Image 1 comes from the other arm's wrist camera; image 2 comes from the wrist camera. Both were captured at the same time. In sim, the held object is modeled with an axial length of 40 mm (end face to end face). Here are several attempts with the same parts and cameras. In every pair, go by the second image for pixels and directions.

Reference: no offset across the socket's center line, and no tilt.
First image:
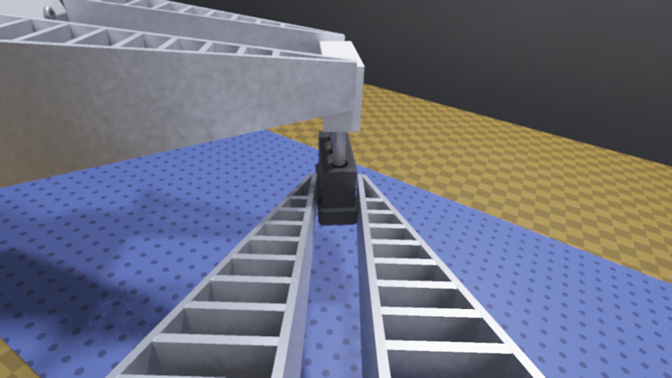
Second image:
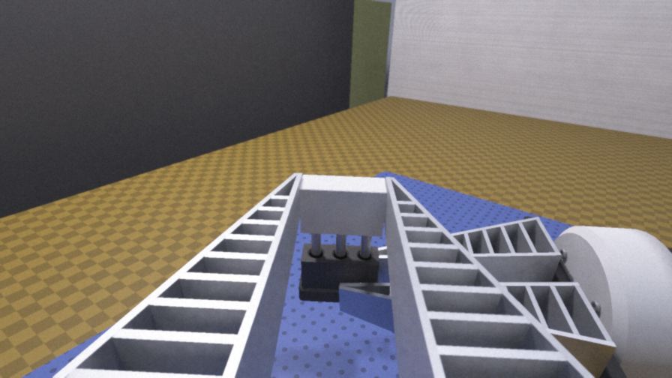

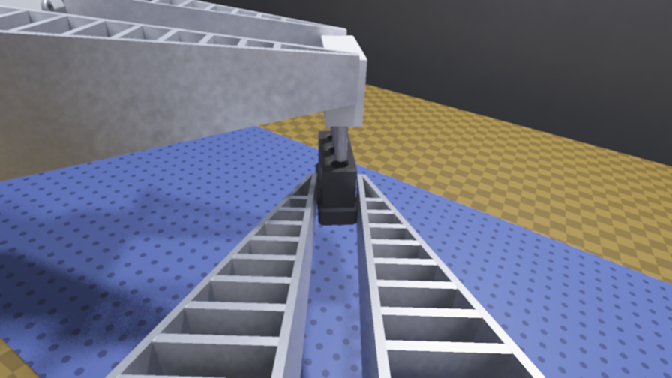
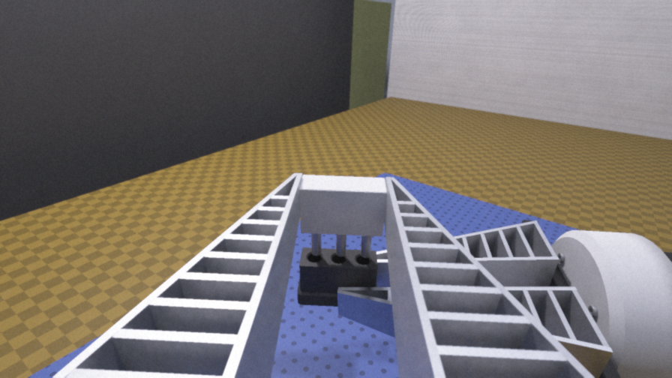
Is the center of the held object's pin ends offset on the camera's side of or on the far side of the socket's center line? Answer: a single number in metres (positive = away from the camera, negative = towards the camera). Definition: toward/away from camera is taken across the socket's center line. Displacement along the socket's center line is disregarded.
+0.0006
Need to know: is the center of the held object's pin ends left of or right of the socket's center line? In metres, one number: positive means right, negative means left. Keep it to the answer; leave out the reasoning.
+0.0008
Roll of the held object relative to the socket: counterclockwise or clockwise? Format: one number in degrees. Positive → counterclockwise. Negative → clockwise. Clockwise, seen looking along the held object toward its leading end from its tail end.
0
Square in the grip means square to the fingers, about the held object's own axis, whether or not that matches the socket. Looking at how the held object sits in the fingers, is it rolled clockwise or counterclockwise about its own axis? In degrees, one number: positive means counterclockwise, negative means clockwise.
0
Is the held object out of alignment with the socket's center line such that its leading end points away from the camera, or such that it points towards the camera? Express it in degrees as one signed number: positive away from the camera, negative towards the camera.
0
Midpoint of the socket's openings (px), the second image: [338, 258]
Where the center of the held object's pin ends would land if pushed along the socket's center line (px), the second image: [340, 257]
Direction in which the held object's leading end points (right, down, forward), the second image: [-0.02, 0.86, 0.51]

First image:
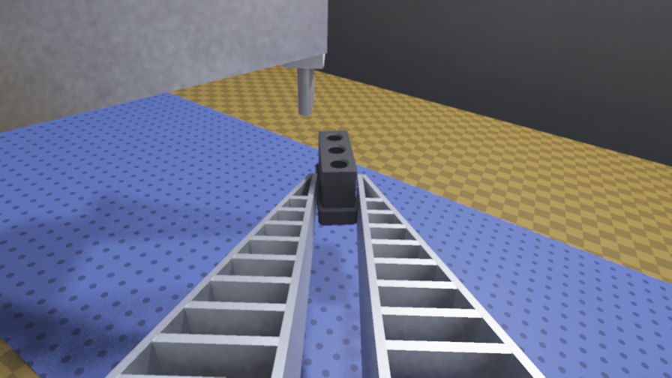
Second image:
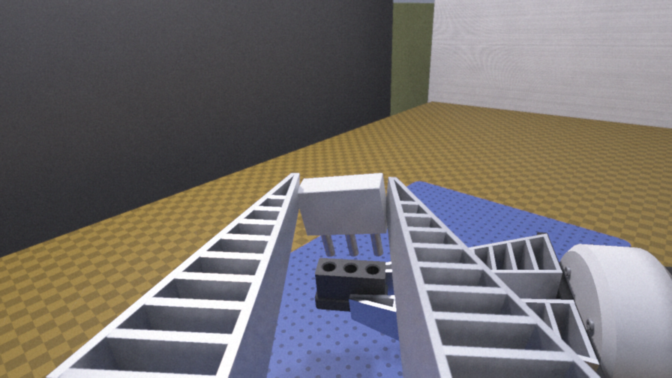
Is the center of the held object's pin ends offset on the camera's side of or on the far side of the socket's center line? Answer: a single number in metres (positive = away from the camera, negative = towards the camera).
-0.0126
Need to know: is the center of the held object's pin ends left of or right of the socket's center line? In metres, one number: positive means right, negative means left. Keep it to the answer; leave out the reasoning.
+0.0021
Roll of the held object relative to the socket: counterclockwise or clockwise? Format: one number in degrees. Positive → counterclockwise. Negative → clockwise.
-4
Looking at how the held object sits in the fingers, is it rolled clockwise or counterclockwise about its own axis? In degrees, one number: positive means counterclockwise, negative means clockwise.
-10
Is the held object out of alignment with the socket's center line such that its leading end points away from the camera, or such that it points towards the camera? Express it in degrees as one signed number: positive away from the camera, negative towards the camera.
-1
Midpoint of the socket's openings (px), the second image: [350, 267]
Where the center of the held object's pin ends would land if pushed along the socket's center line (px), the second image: [355, 284]
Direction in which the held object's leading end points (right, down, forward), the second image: [0.19, 0.86, 0.47]

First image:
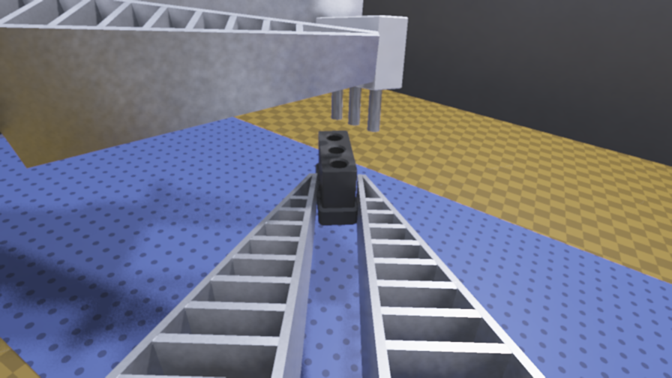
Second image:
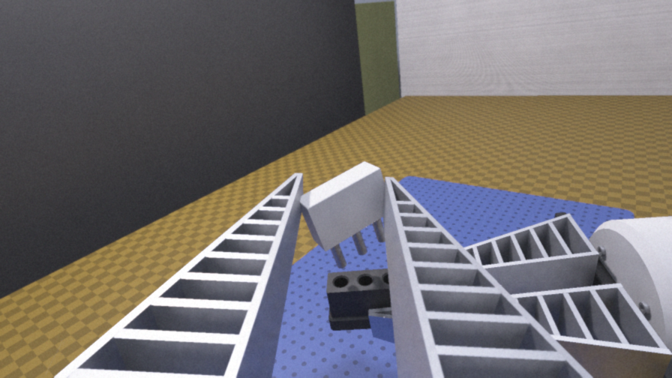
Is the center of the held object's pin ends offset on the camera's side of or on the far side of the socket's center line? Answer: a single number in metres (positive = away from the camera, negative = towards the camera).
+0.0069
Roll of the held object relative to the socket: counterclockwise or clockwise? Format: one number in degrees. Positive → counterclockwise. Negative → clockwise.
+31
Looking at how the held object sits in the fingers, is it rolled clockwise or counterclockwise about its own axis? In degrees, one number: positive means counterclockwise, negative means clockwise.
+31
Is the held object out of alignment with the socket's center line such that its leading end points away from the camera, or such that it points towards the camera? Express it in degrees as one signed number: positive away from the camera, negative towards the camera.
-1
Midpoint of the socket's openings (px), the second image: [365, 279]
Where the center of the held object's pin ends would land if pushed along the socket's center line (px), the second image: [364, 269]
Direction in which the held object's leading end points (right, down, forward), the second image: [0.31, 0.84, 0.45]

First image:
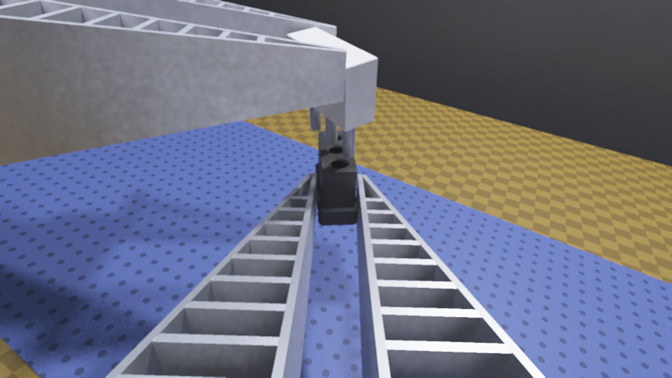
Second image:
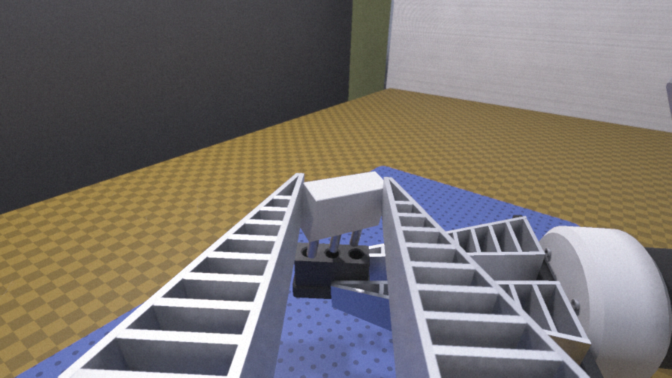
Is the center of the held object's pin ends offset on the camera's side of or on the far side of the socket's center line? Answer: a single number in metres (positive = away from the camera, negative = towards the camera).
-0.0020
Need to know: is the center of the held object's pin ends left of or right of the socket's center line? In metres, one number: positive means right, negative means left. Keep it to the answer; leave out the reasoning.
+0.0004
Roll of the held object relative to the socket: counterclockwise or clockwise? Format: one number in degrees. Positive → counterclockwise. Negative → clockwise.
+31
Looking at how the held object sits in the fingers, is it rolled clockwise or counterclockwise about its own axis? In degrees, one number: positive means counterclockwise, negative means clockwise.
+30
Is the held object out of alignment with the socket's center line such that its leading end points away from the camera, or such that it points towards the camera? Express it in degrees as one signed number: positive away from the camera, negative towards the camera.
+4
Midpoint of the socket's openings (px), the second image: [332, 252]
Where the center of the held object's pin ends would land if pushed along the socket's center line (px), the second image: [333, 255]
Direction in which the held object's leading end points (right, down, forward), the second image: [-0.17, 0.80, 0.57]

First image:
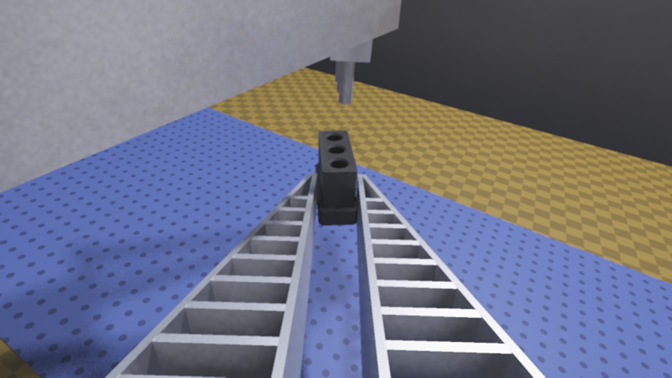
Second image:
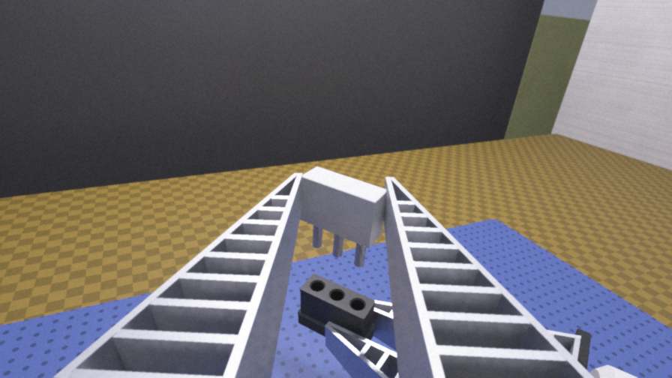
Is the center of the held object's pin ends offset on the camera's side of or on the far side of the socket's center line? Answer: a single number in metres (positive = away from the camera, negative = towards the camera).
+0.0026
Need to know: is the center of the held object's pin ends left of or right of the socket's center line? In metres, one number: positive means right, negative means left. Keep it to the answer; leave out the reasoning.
-0.0007
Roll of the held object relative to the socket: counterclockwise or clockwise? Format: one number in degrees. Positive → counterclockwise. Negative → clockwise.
-1
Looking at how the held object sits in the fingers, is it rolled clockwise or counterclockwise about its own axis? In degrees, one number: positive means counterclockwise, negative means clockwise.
-29
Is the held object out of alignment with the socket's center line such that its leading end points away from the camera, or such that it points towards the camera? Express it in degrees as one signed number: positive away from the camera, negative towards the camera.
-1
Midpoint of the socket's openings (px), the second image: [337, 294]
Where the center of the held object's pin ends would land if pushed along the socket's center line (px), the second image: [335, 290]
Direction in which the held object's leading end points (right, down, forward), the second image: [-0.07, 0.87, 0.48]
